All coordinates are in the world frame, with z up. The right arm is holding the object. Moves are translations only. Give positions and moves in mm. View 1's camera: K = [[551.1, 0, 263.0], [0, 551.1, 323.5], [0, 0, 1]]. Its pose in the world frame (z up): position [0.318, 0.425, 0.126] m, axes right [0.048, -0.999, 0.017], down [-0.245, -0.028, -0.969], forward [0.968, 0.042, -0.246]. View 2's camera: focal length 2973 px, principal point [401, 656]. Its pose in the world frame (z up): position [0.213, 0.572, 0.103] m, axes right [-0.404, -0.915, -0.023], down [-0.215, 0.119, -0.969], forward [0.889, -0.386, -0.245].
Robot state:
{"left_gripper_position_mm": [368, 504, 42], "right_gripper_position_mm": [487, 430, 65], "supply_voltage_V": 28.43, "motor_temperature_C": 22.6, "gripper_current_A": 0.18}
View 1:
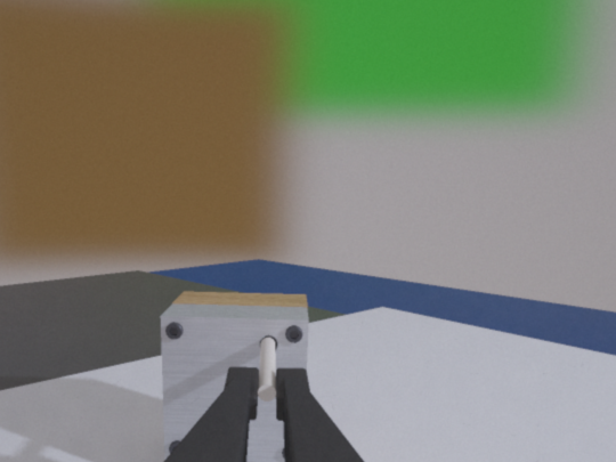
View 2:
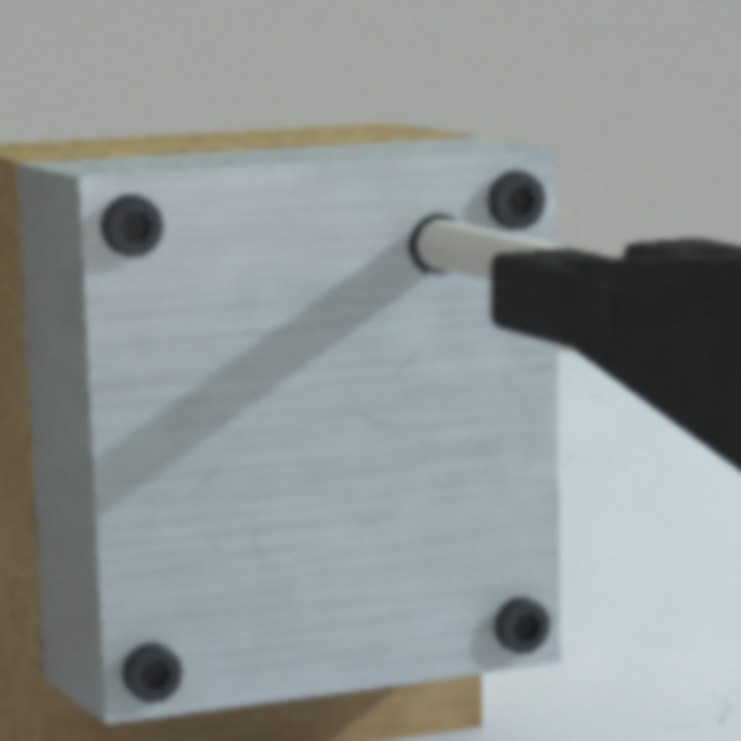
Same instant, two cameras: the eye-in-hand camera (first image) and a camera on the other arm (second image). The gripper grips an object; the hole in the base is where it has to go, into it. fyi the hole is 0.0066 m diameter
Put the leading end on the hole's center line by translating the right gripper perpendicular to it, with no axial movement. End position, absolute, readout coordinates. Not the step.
[487, 430, 65]

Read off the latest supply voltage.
28.43 V
